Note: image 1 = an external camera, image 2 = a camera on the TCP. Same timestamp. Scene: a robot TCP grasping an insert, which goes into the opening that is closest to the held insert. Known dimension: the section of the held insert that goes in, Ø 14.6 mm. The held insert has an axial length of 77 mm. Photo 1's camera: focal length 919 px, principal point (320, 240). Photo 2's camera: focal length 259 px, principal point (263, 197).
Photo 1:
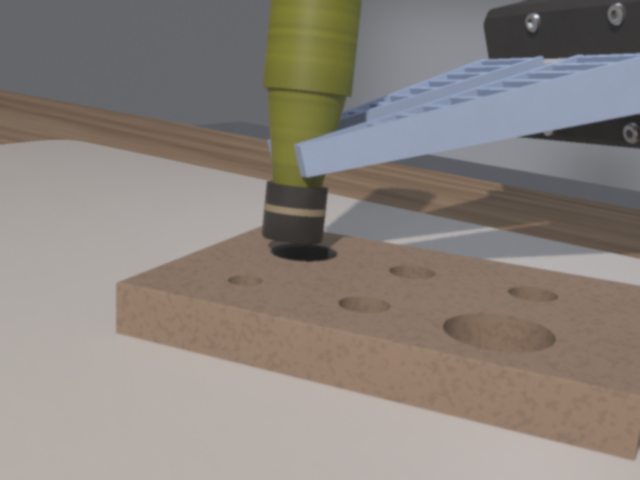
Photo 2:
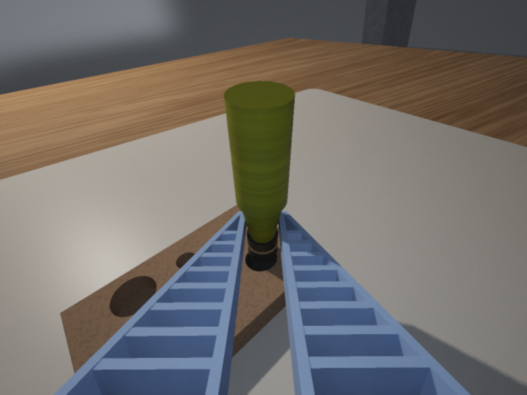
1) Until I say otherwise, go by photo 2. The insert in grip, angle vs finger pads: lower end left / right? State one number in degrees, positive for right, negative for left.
0
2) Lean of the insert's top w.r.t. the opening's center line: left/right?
right
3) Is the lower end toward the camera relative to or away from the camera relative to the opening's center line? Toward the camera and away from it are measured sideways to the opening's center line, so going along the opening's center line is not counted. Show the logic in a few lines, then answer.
Photo 2: lower end at (262, 249), opening at (261, 258)
Photo 1: lower end at (291, 239), opening at (304, 252)
Let g be the gap along the axis, d the offset away from photo 2's camera, and s the offset to the right in photo 2
s ≈ 1.5 mm
In photo 2 it looks 3.9 mm out along the axis: 0.64 g + 0.77 d - 0.01 s = 3.9
In photo 1 it looks 2.9 mm out along the axis: 0.96 g - 0.13 d + 0.23 s = 2.9
Solving: g = 3.0 mm, d = 2.6 mm
So: away
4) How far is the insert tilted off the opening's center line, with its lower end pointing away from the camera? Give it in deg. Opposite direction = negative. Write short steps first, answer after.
Lower end at (262, 249)
50 mm back along its center line: (261, 167)
If it were straight, that would be at (247, 160)
The difference has a component of 7.5 px toward the camera
At about 1.35 px/mm, that's 7.5 / 1.35 = 5.6 mm
Its top leans asin(5.6 / 50) = 6° that way, so its lower end points away from the camera
So: 6
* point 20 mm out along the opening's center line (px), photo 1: (308, 168)
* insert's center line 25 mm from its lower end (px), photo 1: (302, 132)
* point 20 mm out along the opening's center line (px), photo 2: (255, 228)
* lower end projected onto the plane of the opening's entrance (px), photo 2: (263, 253)
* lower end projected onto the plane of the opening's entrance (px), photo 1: (291, 251)
